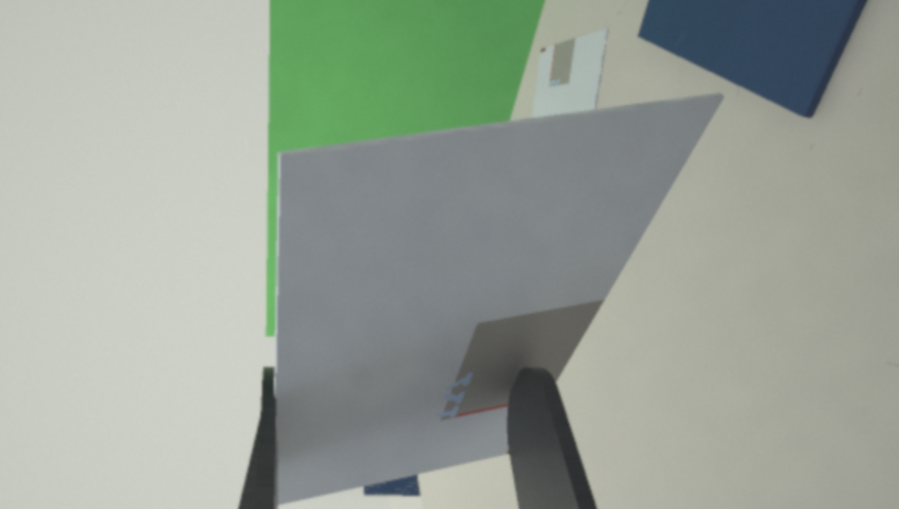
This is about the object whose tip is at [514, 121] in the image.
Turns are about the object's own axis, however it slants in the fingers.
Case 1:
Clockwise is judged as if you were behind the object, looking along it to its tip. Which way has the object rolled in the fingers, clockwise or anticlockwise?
Clockwise
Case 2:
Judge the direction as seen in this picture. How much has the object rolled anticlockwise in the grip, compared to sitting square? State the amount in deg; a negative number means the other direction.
14
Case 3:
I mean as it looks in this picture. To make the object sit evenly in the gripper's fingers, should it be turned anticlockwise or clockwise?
Clockwise
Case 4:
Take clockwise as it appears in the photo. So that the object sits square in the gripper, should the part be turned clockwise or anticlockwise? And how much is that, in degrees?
14 deg clockwise
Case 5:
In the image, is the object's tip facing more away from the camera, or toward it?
Toward
